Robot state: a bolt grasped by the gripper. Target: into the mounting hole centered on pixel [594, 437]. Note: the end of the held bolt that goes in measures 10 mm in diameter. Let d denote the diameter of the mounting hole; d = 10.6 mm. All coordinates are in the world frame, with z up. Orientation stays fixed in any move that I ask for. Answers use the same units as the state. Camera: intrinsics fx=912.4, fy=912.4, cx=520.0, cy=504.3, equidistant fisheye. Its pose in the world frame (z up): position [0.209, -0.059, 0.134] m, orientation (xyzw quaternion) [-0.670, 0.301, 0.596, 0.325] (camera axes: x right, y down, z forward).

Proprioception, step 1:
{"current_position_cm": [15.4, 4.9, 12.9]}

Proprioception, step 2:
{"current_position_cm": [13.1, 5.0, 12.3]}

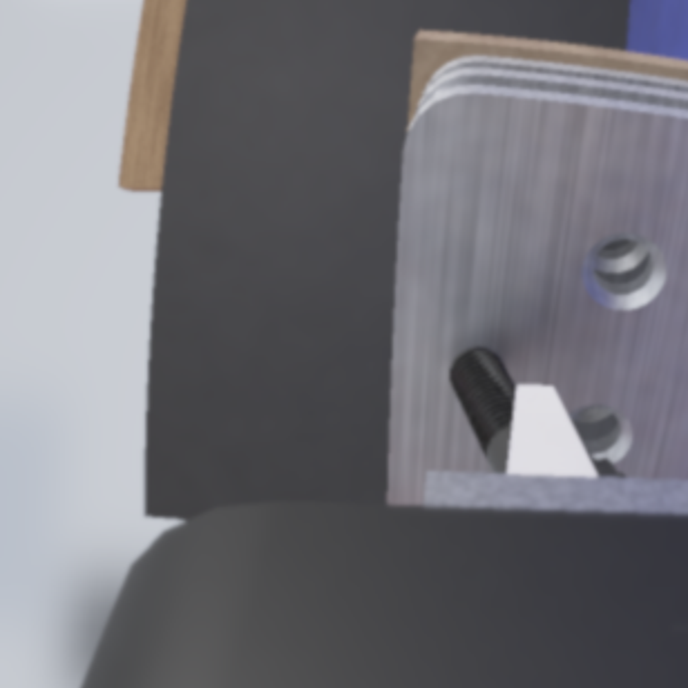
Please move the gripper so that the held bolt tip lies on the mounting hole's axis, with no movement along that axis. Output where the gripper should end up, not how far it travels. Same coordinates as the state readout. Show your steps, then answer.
Now at [13.1, 5.0, 12.3]
Move by [-1.3, 0.0, -2.4]
x: 13.1 - 1.3 = 11.8
y: 5.0 + 0.0 = 5.0
z: 12.3 - 2.4 = 9.9
Final answer: [11.8, 5.0, 9.9]
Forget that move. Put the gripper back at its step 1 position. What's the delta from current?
[2.3, -0.1, 0.6]
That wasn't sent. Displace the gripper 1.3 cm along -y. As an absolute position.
[13.1, 3.7, 12.3]
